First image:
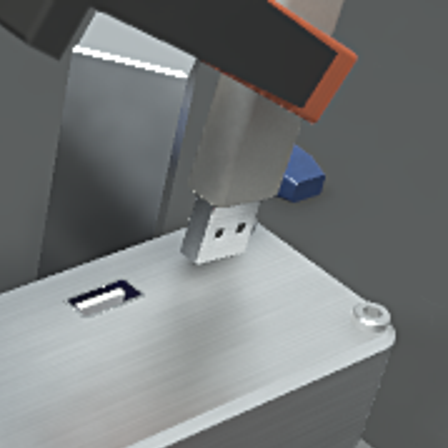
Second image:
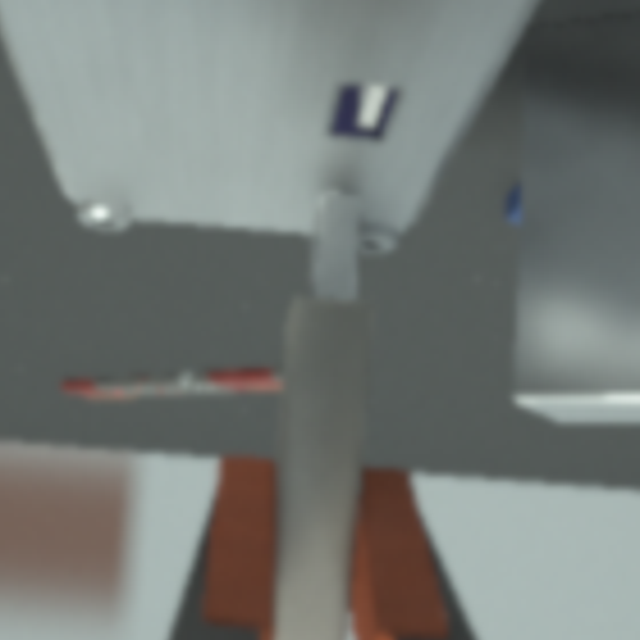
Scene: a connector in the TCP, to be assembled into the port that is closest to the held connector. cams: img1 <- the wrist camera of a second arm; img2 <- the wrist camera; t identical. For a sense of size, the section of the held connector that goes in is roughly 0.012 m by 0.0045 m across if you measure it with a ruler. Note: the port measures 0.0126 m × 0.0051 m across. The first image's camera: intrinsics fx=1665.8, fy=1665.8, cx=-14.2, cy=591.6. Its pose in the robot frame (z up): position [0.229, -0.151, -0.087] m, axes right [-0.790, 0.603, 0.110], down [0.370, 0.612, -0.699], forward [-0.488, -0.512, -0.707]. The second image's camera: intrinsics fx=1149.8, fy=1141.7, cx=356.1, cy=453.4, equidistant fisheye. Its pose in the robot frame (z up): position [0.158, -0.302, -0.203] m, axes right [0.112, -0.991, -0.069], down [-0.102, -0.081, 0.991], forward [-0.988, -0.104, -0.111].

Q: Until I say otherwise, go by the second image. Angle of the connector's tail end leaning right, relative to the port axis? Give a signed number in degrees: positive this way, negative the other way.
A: 0
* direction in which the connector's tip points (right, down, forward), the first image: [-0.20, 0.74, 0.65]
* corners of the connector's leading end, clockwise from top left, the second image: (322, 189), (364, 193), (352, 215), (314, 211)
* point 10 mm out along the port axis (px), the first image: (114, 246)
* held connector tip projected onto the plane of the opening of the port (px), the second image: (338, 196)
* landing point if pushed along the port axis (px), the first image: (210, 256)
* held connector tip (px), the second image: (338, 203)

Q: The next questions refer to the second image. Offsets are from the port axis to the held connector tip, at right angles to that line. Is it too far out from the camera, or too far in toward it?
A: Too far out from the camera, 24.4 mm.

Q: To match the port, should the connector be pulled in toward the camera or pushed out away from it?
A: Pulled in
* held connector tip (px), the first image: (211, 252)
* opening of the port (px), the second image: (362, 113)
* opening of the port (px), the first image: (104, 297)

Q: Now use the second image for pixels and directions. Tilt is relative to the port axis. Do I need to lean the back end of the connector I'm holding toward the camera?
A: Yes.

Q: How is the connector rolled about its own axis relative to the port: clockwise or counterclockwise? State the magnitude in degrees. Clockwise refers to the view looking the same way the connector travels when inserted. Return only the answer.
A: 0°
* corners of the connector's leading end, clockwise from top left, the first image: (178, 252), (226, 240), (244, 253), (195, 265)
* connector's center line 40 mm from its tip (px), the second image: (309, 557)
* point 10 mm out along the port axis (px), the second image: (354, 213)
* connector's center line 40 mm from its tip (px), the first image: (283, 31)

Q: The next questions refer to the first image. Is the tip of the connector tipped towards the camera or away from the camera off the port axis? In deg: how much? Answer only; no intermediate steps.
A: towards, 5°

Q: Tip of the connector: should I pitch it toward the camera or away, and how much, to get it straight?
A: Away, 5°

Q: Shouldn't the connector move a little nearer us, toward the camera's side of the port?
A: Yes
